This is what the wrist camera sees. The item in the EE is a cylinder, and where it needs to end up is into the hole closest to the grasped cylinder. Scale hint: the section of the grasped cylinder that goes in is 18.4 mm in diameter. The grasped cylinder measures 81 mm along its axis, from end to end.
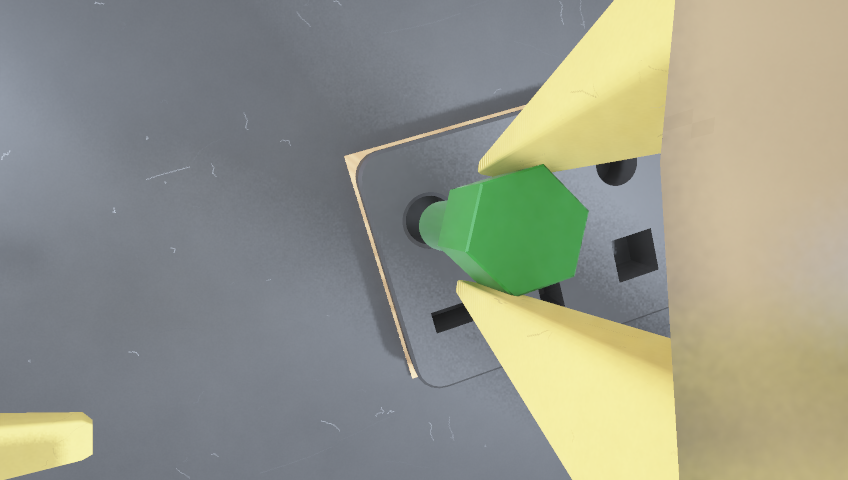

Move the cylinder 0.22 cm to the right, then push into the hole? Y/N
No. That move goes the wrong way. Tilt the cylinder's rear end 7 degrees toward the bottom of the picture, pivoting on its tip. Shift the cylinder 0.22 cm to the left. Then push it straight in.

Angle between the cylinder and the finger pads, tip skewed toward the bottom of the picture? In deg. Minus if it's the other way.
-1
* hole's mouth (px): (430,220)
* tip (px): (443,225)
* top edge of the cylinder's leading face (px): (442,201)
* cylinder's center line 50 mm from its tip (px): (484,228)
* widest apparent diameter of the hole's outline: 49 px
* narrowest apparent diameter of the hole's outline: 48 px
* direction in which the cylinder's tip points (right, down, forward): [-0.21, -0.03, 0.98]

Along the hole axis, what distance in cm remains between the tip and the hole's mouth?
Unclear when looking along the axis: about 0.00 to 1.80 cm. A look from the side would settle it.
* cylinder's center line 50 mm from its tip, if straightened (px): (481,248)
